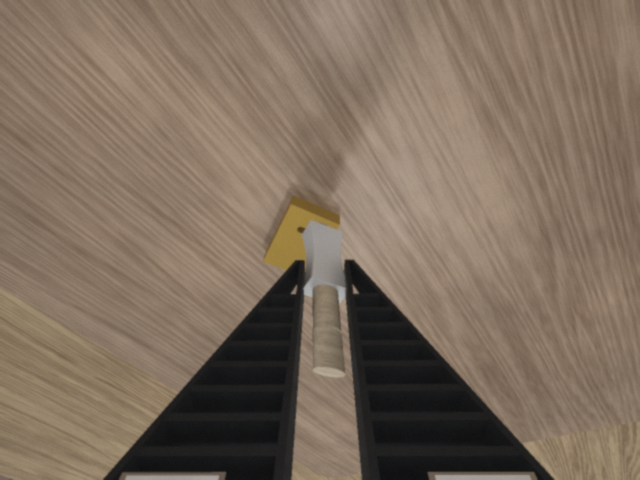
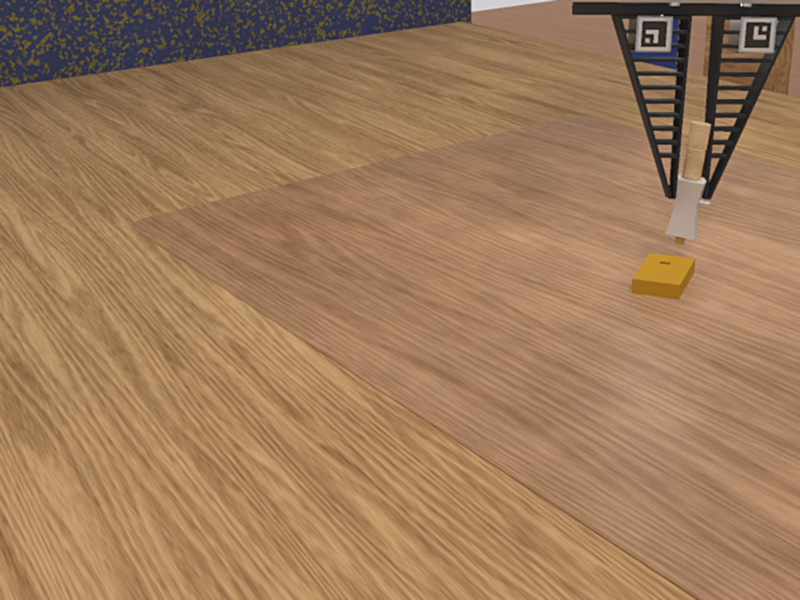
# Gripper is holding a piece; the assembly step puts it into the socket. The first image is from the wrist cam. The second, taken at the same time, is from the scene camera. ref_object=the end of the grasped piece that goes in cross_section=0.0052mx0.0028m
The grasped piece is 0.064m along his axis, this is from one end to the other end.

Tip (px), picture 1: (322, 225)
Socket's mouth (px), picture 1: (303, 231)
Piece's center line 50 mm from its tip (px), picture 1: (327, 327)
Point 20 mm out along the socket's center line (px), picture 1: (298, 259)
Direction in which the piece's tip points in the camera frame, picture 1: [-0.03, -0.66, 0.75]
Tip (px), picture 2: (679, 243)
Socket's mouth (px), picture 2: (664, 262)
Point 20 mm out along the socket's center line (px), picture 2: (667, 225)
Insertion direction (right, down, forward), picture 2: [0.04, 0.91, 0.40]
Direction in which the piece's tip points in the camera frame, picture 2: [-0.04, 0.89, 0.46]
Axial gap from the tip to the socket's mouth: 7.0 mm
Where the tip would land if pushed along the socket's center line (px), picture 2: (678, 256)
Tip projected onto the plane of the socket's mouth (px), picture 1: (322, 216)

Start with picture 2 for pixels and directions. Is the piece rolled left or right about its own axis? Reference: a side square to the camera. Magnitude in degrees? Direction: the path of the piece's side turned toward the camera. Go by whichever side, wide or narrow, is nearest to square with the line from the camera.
Hard to tell from this view: probably between 47 degrees left and 2 degrees left. I'd look again from closer, or from another side.

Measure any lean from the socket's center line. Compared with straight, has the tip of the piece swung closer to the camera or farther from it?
farther

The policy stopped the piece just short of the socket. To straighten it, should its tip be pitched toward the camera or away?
Its tip should be pitched toward the camera.

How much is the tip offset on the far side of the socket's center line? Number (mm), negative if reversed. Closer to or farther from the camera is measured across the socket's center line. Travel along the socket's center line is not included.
10.0

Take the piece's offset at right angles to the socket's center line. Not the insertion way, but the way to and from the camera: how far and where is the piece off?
10.0 mm too far from the camera

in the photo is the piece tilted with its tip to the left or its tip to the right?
left

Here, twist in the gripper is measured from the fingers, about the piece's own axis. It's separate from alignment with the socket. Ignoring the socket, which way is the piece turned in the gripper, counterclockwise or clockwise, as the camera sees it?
It's turned clockwise in the gripper.

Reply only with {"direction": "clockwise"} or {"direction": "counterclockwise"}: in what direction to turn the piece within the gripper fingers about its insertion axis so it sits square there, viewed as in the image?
{"direction": "counterclockwise"}

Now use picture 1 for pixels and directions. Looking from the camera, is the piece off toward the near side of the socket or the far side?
Near side

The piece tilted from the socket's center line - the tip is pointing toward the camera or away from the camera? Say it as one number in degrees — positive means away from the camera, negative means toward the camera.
-3

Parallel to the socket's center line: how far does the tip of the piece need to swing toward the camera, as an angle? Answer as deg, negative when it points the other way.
-3
